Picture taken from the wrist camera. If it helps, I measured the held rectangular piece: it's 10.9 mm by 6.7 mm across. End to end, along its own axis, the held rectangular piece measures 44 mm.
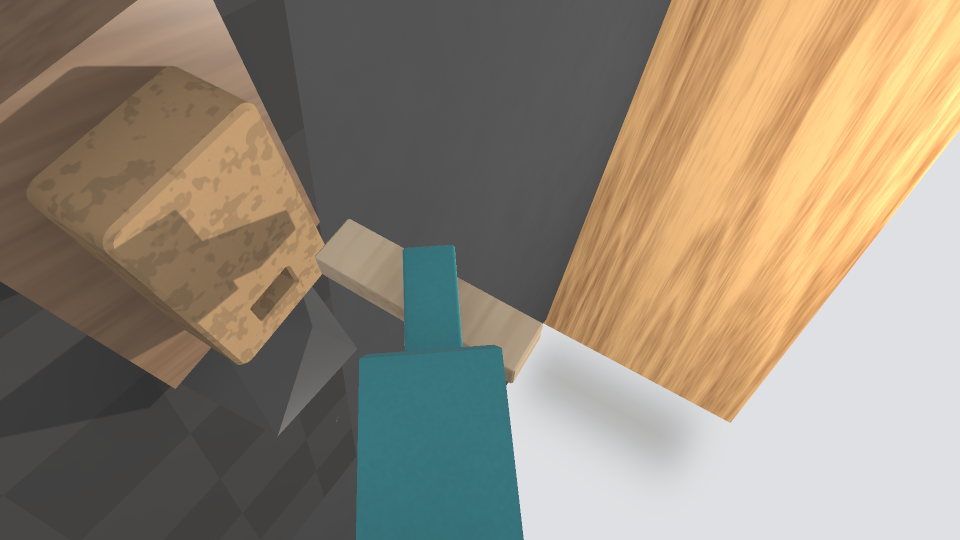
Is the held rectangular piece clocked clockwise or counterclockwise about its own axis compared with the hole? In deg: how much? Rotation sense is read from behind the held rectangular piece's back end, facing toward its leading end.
Clockwise, 3°

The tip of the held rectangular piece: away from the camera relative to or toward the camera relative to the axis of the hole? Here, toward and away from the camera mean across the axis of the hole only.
Toward

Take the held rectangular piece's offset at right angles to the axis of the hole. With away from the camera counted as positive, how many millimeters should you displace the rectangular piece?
5.6 mm

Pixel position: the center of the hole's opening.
[275, 295]

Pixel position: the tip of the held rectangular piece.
[334, 245]

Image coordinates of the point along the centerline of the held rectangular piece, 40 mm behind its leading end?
[507, 342]

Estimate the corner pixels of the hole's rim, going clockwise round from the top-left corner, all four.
[287, 267], [297, 282], [263, 323], [251, 309]

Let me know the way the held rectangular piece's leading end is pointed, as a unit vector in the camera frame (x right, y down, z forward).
[-0.85, -0.46, 0.25]

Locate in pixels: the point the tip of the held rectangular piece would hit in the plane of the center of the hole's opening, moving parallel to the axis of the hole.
[301, 227]

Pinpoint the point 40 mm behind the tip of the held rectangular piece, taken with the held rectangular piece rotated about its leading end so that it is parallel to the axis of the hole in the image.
[507, 341]

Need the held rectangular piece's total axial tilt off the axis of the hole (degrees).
1°
